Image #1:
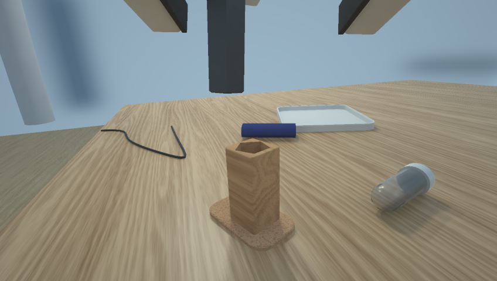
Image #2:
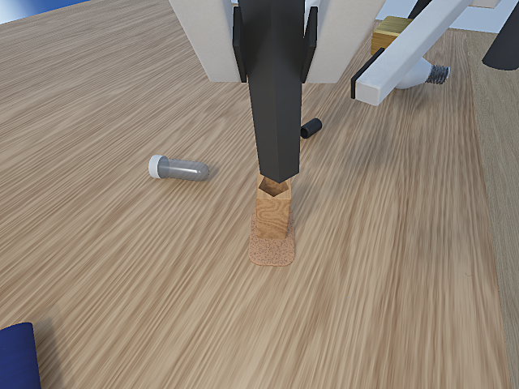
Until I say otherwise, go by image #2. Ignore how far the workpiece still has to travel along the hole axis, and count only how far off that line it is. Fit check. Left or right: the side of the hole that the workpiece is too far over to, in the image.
Right

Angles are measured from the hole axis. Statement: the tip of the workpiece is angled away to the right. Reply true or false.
true

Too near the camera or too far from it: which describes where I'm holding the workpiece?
Too near the camera.
